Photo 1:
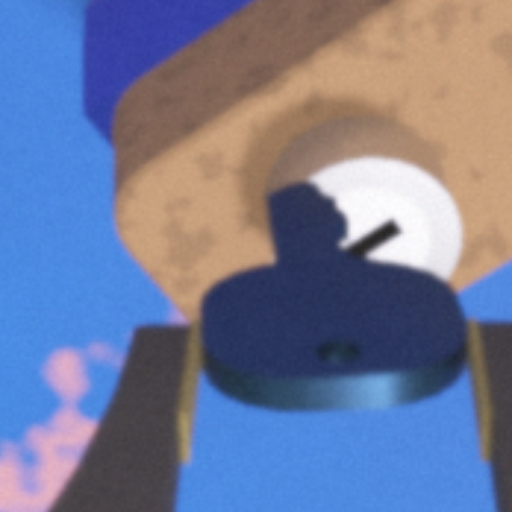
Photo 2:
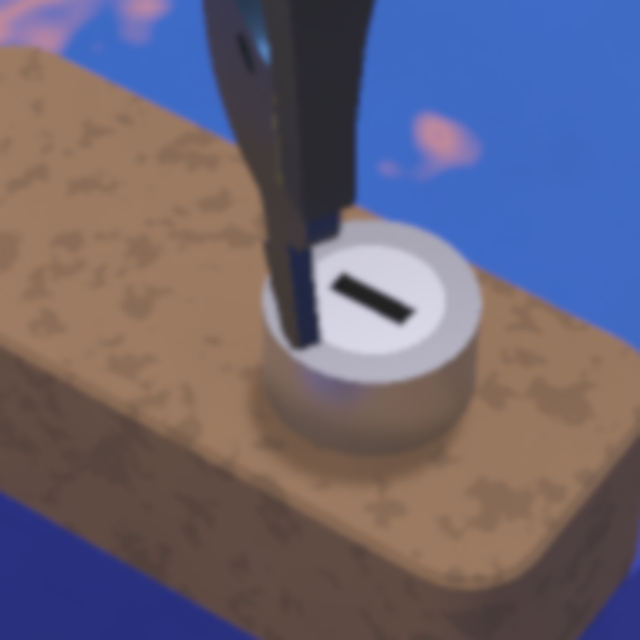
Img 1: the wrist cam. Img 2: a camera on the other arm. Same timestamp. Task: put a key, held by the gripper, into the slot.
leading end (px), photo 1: [304, 191]
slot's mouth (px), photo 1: [366, 244]
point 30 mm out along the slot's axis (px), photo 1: [403, 394]
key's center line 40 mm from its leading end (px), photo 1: [339, 370]
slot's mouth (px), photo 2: [372, 299]
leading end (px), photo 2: [296, 335]
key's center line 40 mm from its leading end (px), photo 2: [263, 43]
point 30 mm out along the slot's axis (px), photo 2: [380, 79]
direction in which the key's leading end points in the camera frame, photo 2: [0.05, 0.68, 0.73]
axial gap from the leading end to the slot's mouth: 7.2 mm
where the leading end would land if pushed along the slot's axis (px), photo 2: [295, 385]
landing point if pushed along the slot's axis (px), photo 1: [298, 160]

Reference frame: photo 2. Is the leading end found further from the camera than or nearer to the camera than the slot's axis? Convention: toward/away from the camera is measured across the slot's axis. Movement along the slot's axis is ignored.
nearer

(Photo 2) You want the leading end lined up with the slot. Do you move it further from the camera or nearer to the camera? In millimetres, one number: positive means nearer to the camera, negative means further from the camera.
-11.4

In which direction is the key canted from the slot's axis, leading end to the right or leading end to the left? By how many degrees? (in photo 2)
right, 5 degrees

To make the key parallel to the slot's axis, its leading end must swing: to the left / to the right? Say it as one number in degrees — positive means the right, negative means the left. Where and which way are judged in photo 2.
-5

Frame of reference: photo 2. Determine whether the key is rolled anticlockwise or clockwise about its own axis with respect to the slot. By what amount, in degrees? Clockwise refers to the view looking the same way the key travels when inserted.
clockwise, 33 degrees

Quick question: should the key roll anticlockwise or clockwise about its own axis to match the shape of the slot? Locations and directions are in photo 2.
anticlockwise

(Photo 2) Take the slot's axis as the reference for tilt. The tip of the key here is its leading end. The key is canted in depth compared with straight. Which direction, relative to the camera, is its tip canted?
Away from the camera

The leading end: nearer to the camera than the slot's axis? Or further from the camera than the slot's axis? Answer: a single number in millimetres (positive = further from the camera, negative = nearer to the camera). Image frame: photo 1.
-12.3

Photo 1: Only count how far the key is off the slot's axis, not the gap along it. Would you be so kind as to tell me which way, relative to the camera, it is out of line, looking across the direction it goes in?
Toward the camera

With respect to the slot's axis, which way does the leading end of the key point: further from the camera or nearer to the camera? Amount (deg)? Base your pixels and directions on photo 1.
further, 6 degrees
